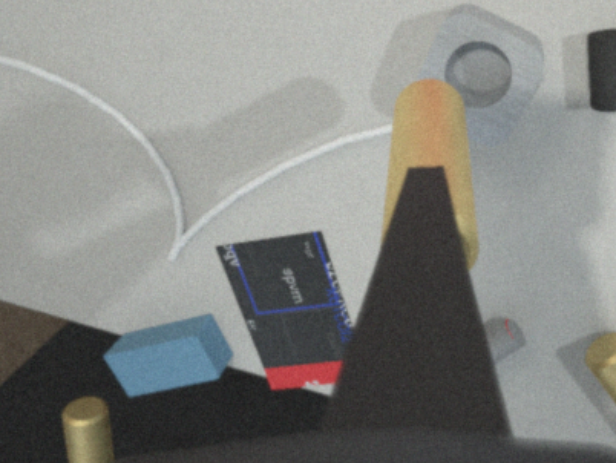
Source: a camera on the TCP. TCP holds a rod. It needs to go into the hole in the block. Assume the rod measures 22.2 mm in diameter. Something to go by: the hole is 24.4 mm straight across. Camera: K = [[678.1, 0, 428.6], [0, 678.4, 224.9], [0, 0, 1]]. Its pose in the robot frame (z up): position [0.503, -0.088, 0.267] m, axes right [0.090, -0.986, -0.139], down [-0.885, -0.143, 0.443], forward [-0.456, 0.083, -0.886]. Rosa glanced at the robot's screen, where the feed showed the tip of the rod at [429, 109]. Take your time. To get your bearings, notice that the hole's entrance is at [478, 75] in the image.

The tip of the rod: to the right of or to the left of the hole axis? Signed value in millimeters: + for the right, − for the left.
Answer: -11.1
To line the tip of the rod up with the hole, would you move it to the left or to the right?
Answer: right
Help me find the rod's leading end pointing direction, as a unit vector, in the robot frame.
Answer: [0.12, 0.15, -0.98]
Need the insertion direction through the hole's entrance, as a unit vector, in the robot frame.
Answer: [0.00, 0.00, -1.00]
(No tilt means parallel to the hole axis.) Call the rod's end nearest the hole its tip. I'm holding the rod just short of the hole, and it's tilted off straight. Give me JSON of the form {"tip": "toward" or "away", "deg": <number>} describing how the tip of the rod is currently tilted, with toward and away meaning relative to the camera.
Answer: {"tip": "toward", "deg": 5}
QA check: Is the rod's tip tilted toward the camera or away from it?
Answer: The tip is tilted 5° toward the camera.
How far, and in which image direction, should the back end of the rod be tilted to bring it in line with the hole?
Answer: 10° to the left
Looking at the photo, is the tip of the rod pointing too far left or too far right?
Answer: It's pointing too far left.
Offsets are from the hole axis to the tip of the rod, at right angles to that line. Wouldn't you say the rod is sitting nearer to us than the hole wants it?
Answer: No
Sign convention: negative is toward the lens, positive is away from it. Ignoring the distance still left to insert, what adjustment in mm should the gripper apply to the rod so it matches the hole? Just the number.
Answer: -6.4
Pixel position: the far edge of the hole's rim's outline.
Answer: [465, 105]
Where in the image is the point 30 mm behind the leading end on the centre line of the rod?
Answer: [429, 155]
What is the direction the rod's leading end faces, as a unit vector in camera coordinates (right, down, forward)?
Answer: [0.00, -0.56, 0.83]
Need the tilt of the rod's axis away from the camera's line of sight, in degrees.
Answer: 25°
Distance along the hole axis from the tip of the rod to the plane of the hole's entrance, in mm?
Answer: Unclear from nearly end-on: about 15 to 41 mm. A look from the side would settle it.
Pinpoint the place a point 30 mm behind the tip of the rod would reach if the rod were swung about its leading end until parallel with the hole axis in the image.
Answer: [414, 141]
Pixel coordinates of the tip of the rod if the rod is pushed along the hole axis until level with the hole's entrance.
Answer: [443, 80]
